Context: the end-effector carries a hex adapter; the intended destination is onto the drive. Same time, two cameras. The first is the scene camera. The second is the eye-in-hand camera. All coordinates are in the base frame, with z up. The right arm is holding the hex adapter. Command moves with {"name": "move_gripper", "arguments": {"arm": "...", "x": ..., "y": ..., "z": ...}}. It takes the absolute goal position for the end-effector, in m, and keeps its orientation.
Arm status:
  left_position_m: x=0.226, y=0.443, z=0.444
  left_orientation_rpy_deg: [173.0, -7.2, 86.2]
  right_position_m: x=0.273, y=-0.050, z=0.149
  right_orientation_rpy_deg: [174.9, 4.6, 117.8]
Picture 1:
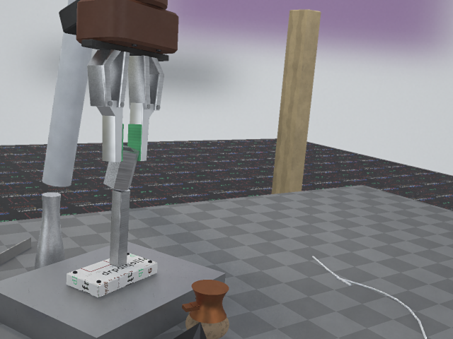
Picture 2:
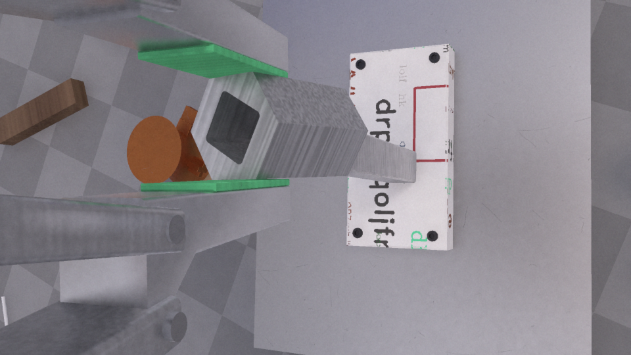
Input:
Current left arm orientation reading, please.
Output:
[173.0, -7.2, 86.2]
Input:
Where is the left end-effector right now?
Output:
x=0.226, y=0.443, z=0.444
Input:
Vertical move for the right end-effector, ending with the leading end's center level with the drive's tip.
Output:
{"name": "move_gripper", "arguments": {"arm": "right", "x": 0.273, "y": -0.050, "z": 0.145}}
